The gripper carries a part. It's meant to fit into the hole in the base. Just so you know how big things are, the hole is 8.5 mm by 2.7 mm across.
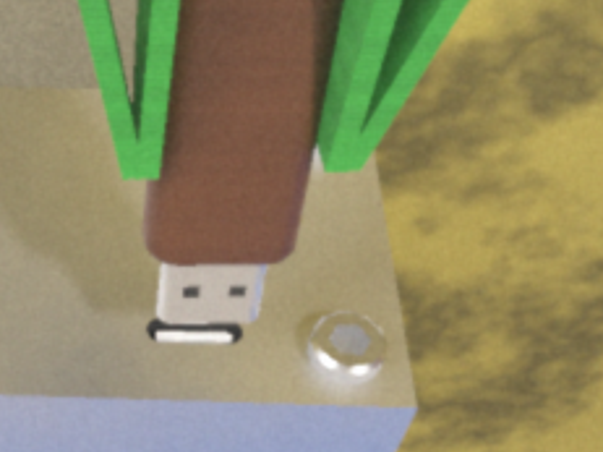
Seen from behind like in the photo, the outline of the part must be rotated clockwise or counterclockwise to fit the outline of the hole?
clockwise
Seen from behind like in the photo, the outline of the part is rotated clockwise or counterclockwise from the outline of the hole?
counterclockwise
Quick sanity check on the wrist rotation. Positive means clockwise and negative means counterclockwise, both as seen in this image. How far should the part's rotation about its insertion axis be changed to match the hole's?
5°
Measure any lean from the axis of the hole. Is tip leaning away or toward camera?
toward
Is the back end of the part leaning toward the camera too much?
No
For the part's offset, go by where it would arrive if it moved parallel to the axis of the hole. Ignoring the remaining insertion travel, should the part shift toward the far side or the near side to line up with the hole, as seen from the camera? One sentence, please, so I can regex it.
It should shift toward the far side.
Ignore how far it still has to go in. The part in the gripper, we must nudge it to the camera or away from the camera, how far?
Away from the camera, 3.8 mm.
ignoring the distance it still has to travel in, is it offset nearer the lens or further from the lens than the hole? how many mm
nearer the lens, 3.8 mm
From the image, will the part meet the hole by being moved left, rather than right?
Yes
